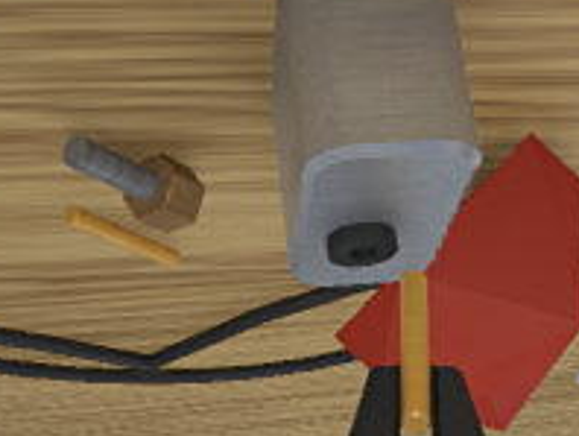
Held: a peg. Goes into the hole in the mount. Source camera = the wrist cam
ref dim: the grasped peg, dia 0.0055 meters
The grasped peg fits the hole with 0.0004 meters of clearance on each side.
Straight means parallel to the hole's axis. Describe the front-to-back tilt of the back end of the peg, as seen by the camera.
Leaning toward the camera
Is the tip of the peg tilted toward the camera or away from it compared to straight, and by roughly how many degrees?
Away from the camera, 33°
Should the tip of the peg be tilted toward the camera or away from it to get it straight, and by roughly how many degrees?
Toward the camera, 33°
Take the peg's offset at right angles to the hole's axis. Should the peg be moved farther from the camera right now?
No
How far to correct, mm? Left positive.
9.4 mm
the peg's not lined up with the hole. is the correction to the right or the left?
to the left
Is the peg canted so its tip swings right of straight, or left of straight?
Right
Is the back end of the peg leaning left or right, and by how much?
Left, 5°
